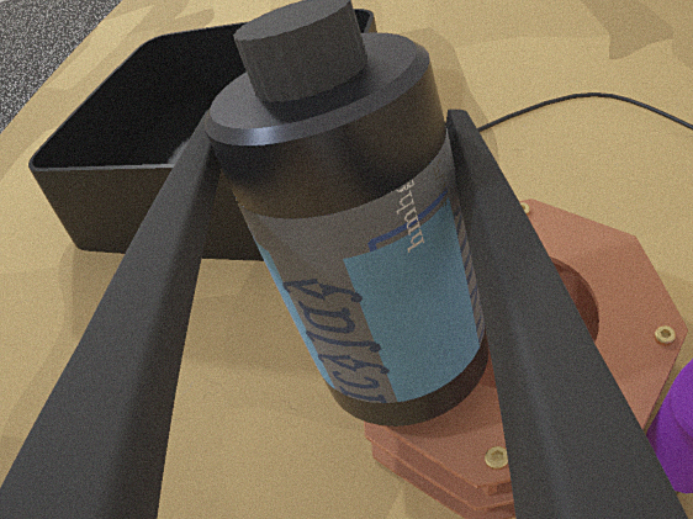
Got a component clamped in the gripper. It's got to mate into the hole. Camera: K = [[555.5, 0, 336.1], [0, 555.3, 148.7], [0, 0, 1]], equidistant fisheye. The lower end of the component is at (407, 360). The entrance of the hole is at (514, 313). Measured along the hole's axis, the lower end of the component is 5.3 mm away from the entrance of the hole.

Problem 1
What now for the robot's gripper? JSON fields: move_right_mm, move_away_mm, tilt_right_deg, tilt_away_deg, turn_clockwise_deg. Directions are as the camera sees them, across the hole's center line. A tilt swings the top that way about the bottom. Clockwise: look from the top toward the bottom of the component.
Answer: {"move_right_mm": 31.1, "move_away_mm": 17.5, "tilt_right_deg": 6, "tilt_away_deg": -6, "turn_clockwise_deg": 0}
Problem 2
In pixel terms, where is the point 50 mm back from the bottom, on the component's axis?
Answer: (359, 219)
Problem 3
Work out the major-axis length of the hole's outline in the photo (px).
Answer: 172 px
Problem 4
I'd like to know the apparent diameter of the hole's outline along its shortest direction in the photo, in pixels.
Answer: 138 px
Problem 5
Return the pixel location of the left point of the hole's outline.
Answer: (427, 320)
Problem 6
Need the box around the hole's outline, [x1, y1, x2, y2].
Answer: [428, 250, 599, 389]
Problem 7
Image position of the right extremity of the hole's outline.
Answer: (598, 304)
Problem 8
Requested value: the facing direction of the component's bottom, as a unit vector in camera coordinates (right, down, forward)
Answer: [0.28, 0.85, 0.45]
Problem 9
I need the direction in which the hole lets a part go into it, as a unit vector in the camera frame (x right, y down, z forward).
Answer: [0.19, 0.80, 0.56]
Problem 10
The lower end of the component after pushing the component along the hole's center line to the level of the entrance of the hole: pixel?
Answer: (409, 370)
